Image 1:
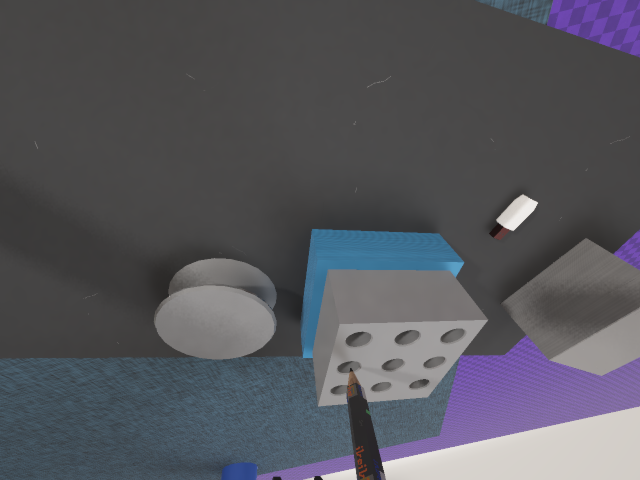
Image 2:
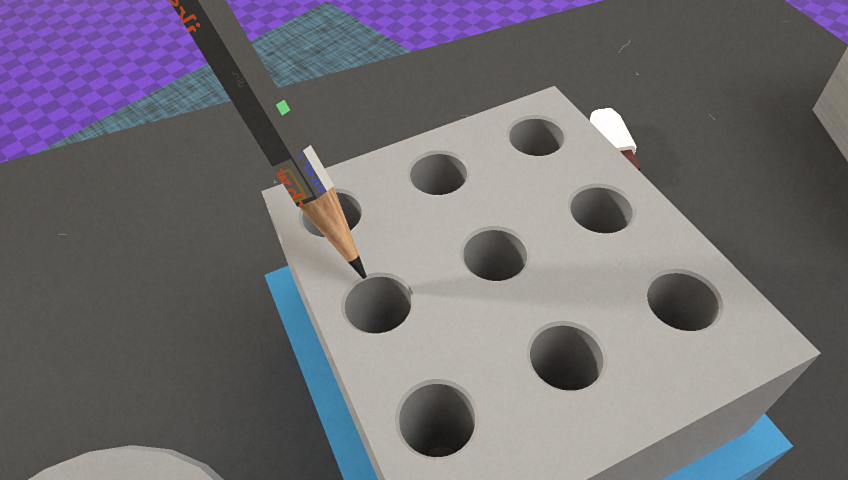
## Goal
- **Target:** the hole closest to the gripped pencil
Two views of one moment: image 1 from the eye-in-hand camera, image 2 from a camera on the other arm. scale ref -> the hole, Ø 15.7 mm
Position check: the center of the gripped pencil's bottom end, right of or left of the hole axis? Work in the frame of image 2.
left
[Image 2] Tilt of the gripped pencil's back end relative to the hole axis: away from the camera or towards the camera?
away
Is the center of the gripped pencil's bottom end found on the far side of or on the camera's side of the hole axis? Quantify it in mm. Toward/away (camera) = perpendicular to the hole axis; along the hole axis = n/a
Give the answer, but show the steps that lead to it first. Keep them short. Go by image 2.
Image 2: leading end at (364, 277), hole at (377, 302)
Image 1: leading end at (350, 368), hole at (348, 368)
Let g be the gap along the axis, d the offset away from image 2's camera, and s the offset to the right in image 2
s ≈ -1.8 mm
In image 2 it looks 6.3 mm out along the axis: 0.55 g + 0.83 d + 0.01 s = 6.3
In image 1 it looks 0.5 mm out along the axis: 0.9 g - 0.38 d + 0.22 s = 0.5
Solving: g = 3.3 mm, d = 5.4 mm
Answer: far side, 5.4 mm
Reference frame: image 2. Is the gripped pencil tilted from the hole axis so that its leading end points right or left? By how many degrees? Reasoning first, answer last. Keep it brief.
Leading end at (364, 277)
50 mm back along its center line: (248, 83)
If it were straight, that would be at (329, 110)
The difference has a component of 81.8 px left
At about 5.39 px/mm, that's 81.8 / 5.39 = 15.2 mm
Its back end leans asin(15.2 / 50) = 18° that way, so its leading end points right
Answer: right, 18°
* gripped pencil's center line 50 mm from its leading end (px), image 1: (362, 429)
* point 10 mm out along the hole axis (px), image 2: (372, 277)
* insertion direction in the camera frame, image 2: [0.05, 0.62, 0.78]
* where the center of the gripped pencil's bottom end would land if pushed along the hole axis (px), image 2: (366, 285)
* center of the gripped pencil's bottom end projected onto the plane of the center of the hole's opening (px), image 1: (349, 363)
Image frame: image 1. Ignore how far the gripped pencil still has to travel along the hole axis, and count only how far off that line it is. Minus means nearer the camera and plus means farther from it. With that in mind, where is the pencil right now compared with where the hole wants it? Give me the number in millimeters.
-5.5 mm
